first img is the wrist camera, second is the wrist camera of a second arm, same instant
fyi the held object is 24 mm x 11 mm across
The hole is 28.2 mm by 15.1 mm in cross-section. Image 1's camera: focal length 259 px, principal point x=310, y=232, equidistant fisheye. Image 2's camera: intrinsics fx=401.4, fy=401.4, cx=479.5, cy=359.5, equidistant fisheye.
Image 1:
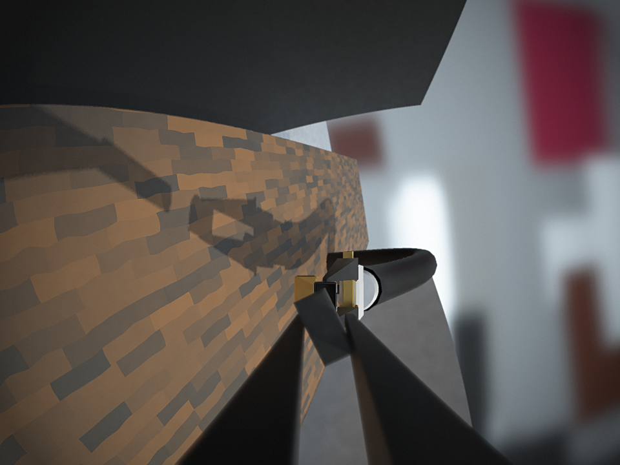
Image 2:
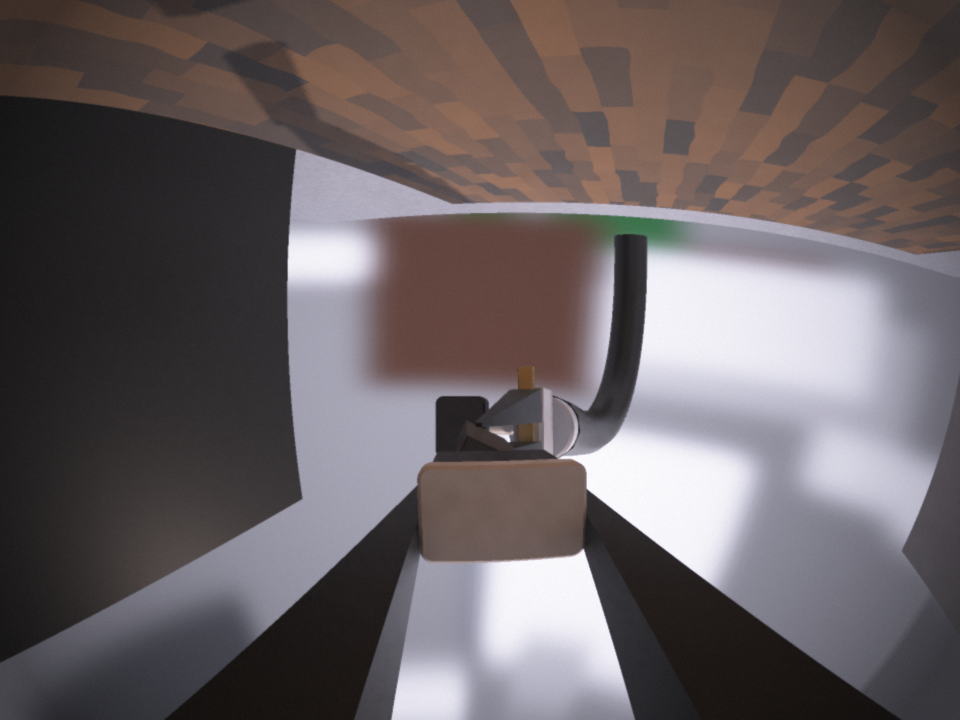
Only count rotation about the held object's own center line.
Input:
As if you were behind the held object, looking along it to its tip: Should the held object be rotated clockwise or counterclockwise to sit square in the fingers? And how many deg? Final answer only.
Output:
Clockwise, 26 degrees
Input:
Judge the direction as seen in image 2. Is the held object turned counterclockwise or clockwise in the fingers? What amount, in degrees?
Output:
Clockwise, 26 degrees
